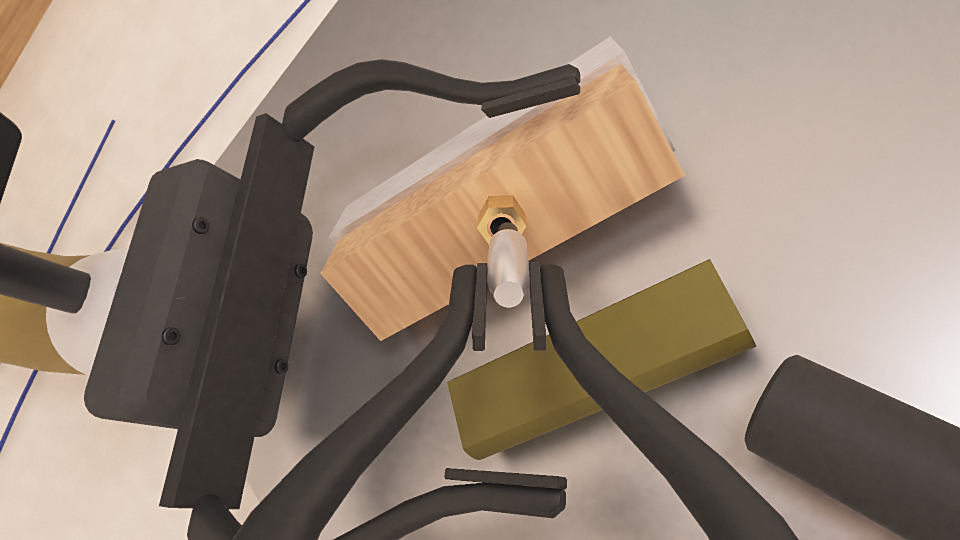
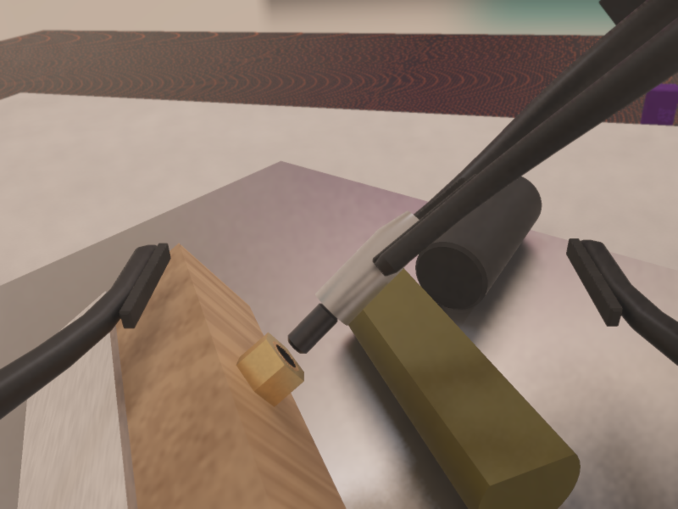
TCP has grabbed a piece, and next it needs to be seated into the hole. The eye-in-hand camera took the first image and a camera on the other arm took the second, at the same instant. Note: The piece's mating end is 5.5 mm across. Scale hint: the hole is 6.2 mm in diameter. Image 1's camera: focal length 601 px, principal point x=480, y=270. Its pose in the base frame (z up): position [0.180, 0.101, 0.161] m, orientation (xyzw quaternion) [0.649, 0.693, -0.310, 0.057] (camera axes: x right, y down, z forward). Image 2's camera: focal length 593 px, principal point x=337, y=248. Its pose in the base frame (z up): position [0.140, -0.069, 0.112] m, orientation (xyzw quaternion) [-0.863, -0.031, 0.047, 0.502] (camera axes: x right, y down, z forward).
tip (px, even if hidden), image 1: x=507, y=230
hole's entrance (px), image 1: x=501, y=227
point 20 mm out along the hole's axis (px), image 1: x=501, y=263
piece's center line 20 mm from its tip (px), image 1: x=508, y=261
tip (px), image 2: x=294, y=347
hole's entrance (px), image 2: x=285, y=356
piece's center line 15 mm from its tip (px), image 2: x=344, y=295
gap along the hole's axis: 2.3 mm
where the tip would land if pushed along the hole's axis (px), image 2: x=286, y=354
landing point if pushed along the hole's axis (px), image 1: x=507, y=227
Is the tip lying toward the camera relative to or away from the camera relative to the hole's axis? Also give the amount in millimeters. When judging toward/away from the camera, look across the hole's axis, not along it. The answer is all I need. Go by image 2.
1.6 mm away
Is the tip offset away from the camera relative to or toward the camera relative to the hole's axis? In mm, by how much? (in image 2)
1.6 mm away
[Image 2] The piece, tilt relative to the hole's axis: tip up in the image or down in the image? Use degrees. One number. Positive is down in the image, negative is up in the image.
+5
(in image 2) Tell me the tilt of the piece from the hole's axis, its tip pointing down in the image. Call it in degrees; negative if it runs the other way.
+5
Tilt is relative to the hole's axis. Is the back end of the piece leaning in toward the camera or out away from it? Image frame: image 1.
toward
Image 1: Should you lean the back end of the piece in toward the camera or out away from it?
away
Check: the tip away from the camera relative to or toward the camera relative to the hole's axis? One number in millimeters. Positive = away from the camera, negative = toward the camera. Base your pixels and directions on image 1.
0.0
